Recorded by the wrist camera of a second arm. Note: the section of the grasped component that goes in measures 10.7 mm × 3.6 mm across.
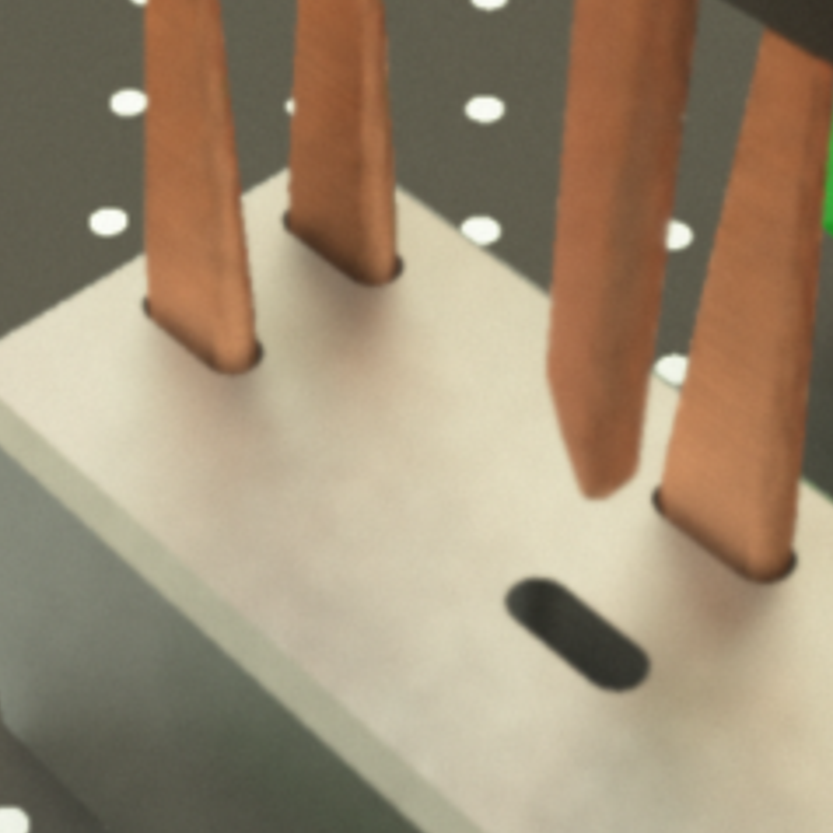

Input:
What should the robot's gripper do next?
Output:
Swing the grasped component's top 5° away from the viewer, pivoting on its lower end. Twist it 30° anticlockwise, as seen from its top. Shift the grasped component 3.5 mm away from the viewer. Then guide it straight in.
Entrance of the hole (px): (576,633)
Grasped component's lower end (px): (587,459)
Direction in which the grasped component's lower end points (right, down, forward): [0.09, 0.58, 0.81]
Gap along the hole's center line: 20.8 mm
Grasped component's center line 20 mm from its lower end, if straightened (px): (611,208)
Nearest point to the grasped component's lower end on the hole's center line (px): (598,417)
